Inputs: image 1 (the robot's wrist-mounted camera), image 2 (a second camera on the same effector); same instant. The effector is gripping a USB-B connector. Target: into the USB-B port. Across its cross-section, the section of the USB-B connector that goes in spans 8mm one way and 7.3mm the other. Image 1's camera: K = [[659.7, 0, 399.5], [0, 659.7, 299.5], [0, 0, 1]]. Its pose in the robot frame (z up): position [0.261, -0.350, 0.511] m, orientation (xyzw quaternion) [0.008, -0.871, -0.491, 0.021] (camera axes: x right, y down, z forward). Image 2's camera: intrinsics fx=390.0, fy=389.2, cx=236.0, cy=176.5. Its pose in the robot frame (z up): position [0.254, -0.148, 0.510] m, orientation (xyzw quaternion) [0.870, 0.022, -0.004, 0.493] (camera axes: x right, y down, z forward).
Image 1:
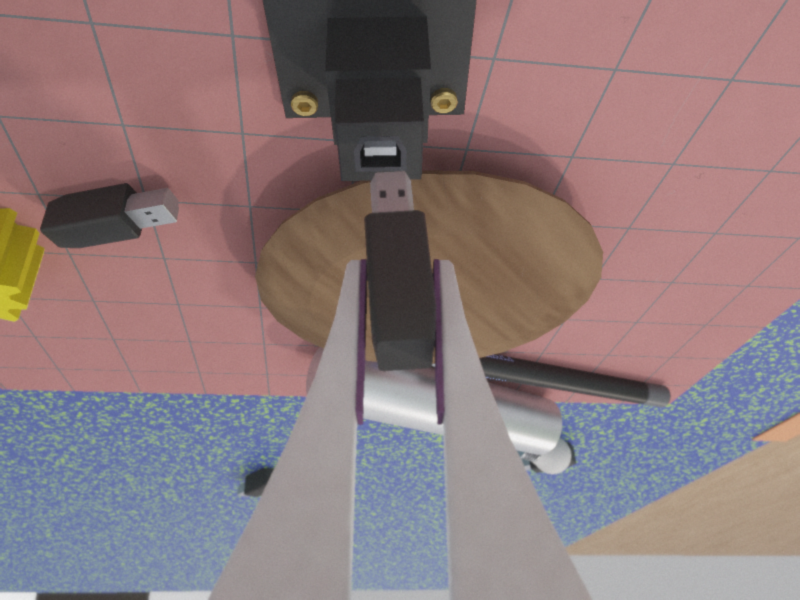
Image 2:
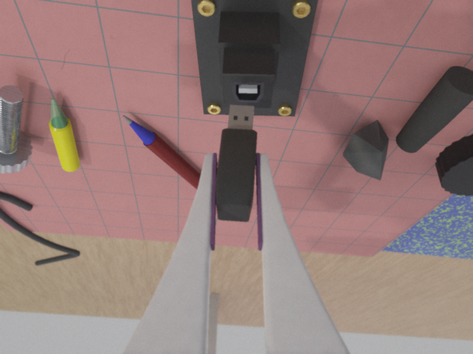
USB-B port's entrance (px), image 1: [380, 154]
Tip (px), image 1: [390, 183]
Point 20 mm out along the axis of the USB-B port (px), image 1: [381, 232]
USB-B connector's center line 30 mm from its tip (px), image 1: [402, 314]
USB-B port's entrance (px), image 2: [247, 92]
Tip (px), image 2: [242, 112]
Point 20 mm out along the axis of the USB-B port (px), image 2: [247, 138]
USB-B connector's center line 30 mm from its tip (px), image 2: [235, 189]
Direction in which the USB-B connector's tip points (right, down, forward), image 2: [0.07, -0.86, 0.51]
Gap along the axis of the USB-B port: 8.4 mm
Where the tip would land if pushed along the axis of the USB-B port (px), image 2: [242, 93]
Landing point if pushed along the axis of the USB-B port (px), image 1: [389, 152]
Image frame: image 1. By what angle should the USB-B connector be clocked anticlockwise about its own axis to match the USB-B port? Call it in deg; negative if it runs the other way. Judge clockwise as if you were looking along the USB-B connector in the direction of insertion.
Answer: 0
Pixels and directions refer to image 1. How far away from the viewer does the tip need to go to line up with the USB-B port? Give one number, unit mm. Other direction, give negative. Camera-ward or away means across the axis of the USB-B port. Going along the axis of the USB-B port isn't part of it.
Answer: 0.5
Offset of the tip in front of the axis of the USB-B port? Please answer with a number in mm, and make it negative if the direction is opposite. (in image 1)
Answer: 0.5
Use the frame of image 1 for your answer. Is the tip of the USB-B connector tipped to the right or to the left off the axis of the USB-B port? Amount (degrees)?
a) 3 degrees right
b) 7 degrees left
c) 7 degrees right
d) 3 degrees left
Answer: d
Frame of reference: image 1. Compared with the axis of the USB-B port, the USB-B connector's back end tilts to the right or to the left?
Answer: Right
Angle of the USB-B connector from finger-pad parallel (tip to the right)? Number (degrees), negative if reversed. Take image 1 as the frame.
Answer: -4
